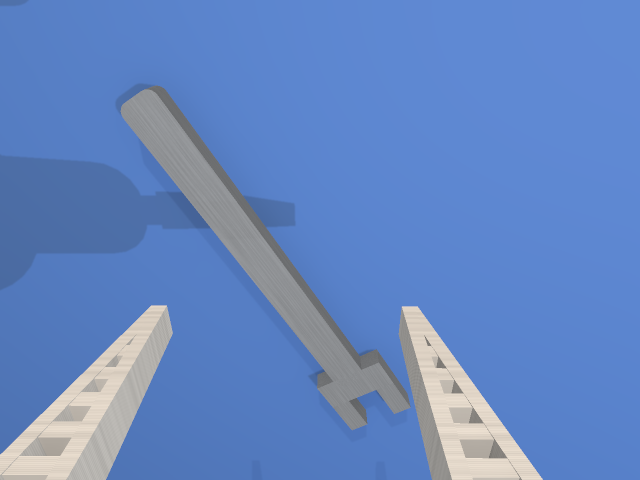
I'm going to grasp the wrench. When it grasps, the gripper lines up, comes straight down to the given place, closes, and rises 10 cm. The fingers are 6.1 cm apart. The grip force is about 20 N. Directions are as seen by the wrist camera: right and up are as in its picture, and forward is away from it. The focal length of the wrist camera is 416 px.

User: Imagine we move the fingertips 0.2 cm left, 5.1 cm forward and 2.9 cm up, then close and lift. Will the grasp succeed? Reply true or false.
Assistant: false
